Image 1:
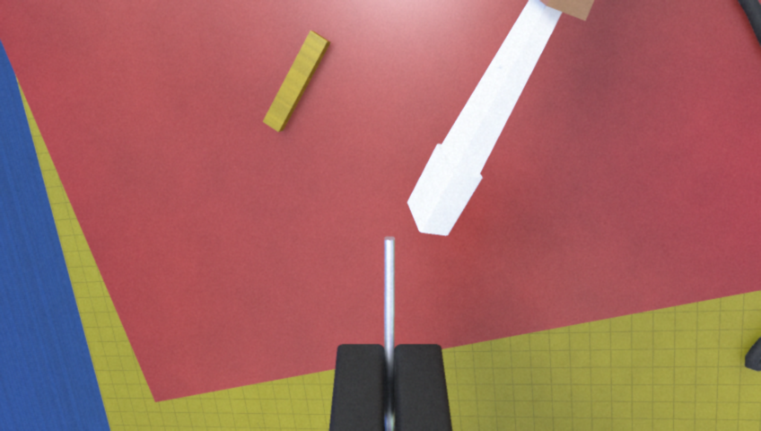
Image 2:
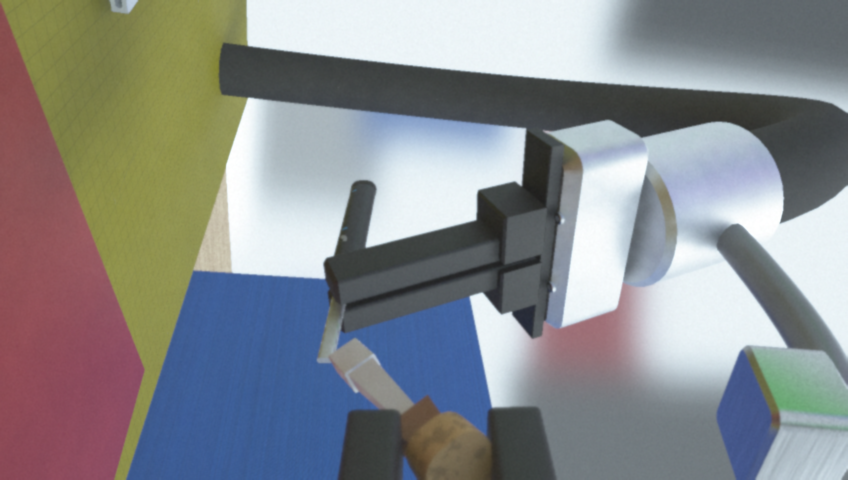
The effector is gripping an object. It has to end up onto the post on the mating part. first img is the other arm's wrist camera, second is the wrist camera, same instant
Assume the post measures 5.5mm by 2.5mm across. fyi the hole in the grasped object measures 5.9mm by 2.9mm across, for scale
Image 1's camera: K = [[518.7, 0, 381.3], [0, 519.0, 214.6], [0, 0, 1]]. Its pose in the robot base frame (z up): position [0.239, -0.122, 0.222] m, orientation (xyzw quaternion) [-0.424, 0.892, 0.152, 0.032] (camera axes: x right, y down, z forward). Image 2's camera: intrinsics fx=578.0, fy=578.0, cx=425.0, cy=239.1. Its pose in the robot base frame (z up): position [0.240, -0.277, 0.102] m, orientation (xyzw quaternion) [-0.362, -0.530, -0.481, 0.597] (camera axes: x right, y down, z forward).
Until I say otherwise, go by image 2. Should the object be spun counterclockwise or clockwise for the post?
Clockwise

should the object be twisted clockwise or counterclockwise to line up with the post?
clockwise

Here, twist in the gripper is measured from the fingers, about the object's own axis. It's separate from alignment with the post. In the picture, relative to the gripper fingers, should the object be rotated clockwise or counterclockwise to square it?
It should be rotated clockwise.

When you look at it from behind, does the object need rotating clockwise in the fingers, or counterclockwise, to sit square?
clockwise

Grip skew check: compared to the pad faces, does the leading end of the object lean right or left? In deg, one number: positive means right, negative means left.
-27

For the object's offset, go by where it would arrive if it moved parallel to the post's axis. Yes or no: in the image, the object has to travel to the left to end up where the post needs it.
Yes

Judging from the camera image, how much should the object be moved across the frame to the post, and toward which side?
6 mm toward the left

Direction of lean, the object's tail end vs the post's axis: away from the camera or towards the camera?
Towards

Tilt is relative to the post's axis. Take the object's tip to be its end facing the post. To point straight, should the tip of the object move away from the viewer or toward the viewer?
toward

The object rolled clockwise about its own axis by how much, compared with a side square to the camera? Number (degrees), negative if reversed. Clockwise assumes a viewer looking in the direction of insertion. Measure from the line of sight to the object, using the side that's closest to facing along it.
13

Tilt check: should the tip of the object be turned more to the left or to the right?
right

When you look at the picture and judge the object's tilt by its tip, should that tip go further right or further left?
The tip should go further right.

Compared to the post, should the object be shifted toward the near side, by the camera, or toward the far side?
Toward the far side, 10 mm.

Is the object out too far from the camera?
No
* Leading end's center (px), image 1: (426, 219)
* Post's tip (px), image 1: (389, 238)
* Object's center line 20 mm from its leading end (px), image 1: (468, 144)
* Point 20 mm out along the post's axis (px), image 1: (389, 153)
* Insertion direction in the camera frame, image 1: [0.00, 0.99, 0.13]
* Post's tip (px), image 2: (325, 360)
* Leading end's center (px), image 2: (346, 355)
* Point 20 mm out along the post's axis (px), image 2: (314, 409)
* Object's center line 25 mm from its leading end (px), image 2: (376, 384)
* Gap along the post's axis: 6 mm
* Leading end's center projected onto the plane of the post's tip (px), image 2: (349, 342)
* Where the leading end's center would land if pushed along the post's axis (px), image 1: (426, 245)

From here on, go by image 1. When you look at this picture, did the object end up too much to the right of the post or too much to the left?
right

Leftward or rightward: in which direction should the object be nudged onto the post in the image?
Leftward
